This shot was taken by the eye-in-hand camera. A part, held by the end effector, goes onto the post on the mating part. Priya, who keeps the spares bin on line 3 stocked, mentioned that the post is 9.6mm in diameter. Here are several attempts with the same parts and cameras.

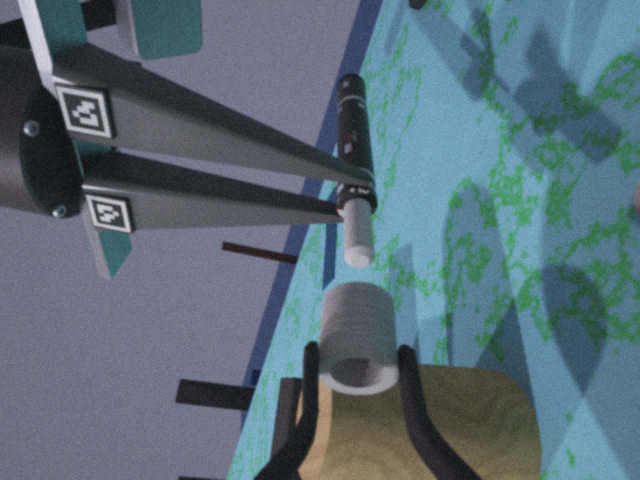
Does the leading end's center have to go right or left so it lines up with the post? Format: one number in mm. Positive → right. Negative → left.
1

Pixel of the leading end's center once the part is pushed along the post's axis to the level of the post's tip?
[356, 257]

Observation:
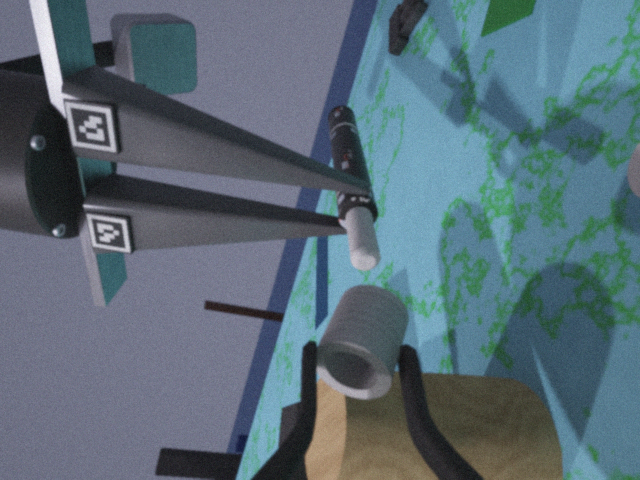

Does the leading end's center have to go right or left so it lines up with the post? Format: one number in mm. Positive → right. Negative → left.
0

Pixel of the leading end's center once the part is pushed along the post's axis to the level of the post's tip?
[365, 266]

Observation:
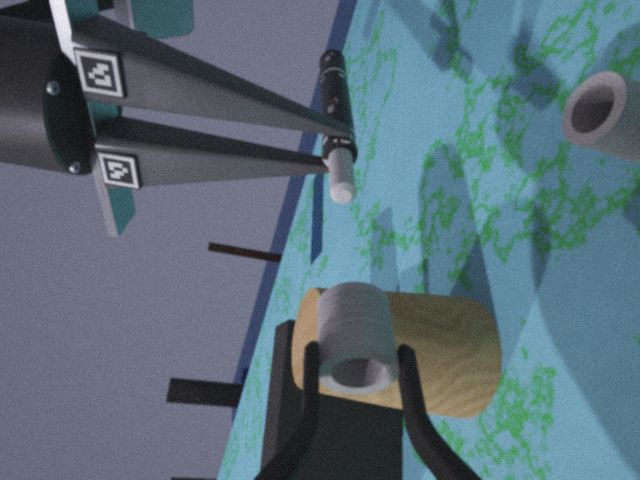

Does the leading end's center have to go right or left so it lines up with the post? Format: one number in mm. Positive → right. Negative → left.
0

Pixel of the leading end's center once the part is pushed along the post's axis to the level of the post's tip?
[343, 196]

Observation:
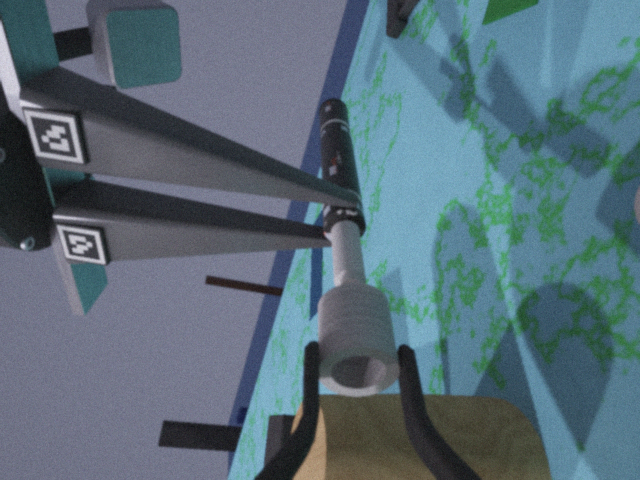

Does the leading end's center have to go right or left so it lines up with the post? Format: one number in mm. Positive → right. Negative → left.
0

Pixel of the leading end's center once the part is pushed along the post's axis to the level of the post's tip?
[351, 285]

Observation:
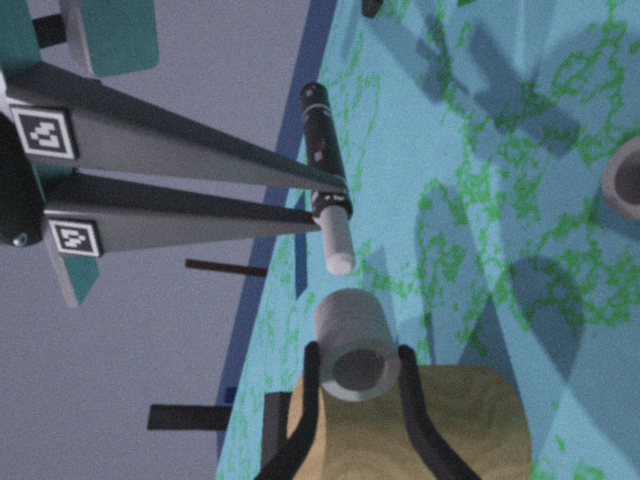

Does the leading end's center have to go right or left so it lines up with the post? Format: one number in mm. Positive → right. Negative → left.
0

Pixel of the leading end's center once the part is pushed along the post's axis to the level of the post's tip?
[341, 271]
